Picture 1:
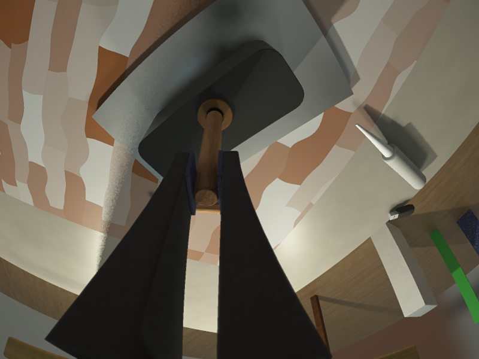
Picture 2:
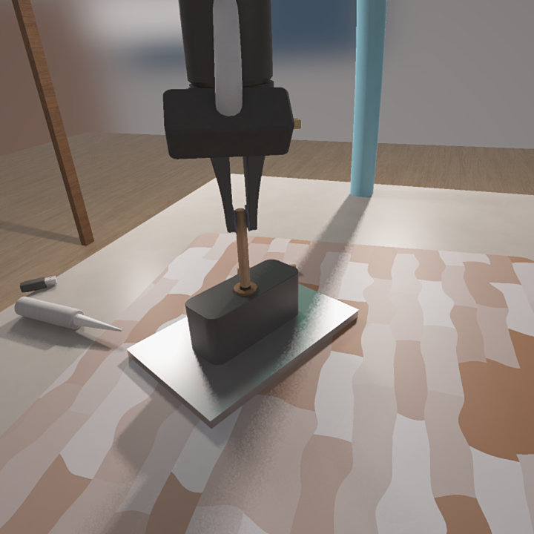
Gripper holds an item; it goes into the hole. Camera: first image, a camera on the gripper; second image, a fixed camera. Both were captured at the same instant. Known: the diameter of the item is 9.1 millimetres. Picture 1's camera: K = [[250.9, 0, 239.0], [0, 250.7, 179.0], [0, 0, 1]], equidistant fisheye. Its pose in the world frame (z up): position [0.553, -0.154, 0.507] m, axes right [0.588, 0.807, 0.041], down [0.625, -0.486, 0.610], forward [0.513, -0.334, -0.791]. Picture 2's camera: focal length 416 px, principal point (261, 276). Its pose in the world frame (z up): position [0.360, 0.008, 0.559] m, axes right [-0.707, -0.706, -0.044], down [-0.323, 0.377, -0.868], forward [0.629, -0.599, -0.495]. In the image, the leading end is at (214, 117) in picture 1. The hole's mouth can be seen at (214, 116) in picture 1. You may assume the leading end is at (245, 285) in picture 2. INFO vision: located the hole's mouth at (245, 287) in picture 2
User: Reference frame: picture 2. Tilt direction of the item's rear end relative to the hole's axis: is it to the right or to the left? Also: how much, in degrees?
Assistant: 0 degrees
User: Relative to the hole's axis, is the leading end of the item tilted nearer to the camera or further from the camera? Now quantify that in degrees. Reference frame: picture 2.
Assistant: 0 degrees
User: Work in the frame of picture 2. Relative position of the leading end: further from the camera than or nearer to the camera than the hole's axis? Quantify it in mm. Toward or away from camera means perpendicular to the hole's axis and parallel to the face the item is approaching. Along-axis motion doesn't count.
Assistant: 0 mm
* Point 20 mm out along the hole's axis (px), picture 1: (213, 131)
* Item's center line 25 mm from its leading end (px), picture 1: (212, 137)
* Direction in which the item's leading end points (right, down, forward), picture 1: [-0.04, -0.60, 0.80]
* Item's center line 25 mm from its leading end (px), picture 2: (243, 260)
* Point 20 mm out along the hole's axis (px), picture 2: (243, 266)
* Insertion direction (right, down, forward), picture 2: [0.04, 0.87, 0.50]
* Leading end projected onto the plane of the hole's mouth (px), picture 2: (245, 286)
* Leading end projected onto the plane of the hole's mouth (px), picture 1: (214, 116)
